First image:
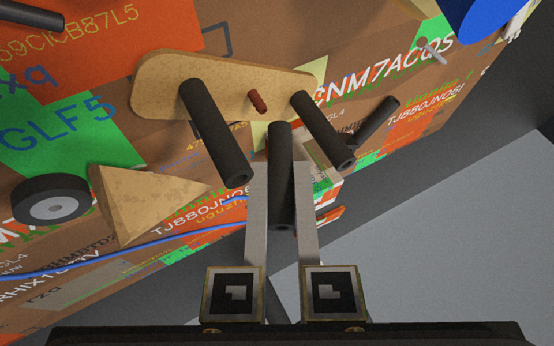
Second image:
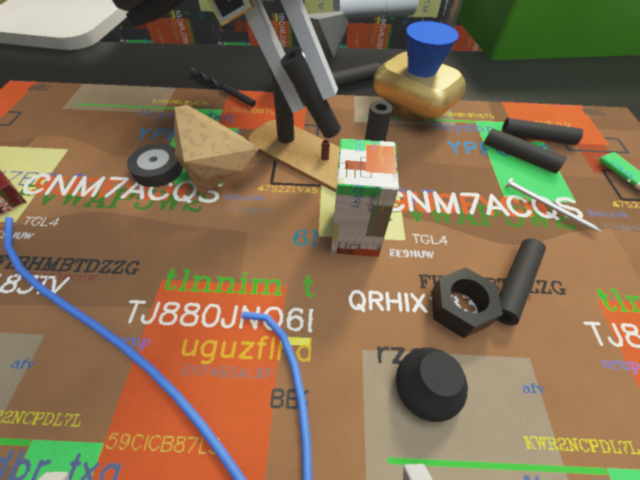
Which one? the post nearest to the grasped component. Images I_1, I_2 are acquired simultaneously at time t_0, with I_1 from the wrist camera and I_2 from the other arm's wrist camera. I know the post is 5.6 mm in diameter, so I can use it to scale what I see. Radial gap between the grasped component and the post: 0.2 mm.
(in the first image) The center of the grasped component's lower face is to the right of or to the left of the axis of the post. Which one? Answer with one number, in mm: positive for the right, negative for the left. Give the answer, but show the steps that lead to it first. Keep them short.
Leading end at (279, 126), post at (263, 111)
Gap along the axis ≈ 9.6 mm
Pushed straight on, it lands at (270, 112)
Its miss has a component of 5.2 px to the right
Scale that way ≈ 2.11 px/mm
Offset = 5.2 / 2.11 = 2.5 mm
Answer: 2.5

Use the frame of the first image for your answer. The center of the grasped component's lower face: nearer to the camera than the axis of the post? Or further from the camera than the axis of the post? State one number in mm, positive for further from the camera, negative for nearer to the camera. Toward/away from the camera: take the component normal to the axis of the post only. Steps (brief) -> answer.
The first image: leading end at (279, 126), post at (263, 111)
The second image: leading end at (332, 131), post at (325, 141)
Let g be the gap along the axis, d the offset away from the first image's camera, and s the offset to the right in the first image
s ≈ 2.4 mm
In the first image it looks 10.0 mm out along the axis: 0.82 g + 0.57 d - 0.01 s = 10.0
In the second image it looks 5.9 mm out along the axis: 0.79 g - 0.58 d + 0.19 s = 5.9
Solving: g = 9.6 mm, d = 3.7 mm
Answer: 3.7
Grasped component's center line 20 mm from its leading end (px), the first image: (280, 165)
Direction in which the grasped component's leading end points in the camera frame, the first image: [-0.01, -0.91, 0.42]
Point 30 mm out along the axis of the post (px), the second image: (327, 96)
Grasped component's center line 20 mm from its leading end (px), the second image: (316, 103)
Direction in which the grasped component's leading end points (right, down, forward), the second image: [0.44, 0.51, 0.74]
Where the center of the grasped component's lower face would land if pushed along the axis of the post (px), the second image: (331, 144)

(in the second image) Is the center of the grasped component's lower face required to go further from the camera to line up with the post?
Yes

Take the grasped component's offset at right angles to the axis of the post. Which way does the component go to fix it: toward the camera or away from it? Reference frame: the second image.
Away from the camera, 2.7 mm.
